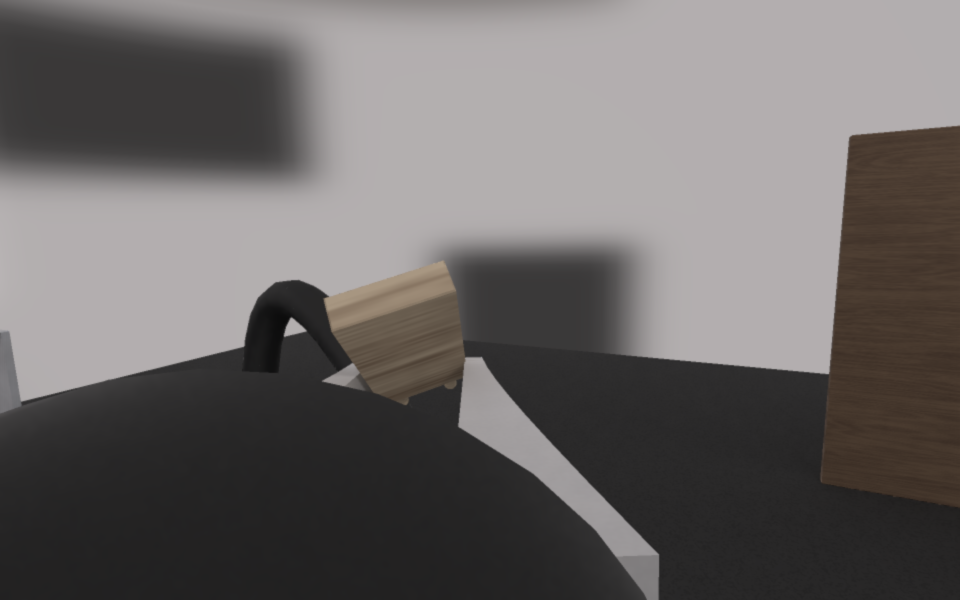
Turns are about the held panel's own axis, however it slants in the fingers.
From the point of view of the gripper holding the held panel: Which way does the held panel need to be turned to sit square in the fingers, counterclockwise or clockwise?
clockwise
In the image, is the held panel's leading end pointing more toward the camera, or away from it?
away
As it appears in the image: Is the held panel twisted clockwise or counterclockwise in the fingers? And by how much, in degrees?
counterclockwise, 18°
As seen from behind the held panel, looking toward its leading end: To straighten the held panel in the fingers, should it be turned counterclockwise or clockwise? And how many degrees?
clockwise, 18°
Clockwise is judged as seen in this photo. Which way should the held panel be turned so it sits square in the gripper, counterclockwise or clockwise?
clockwise
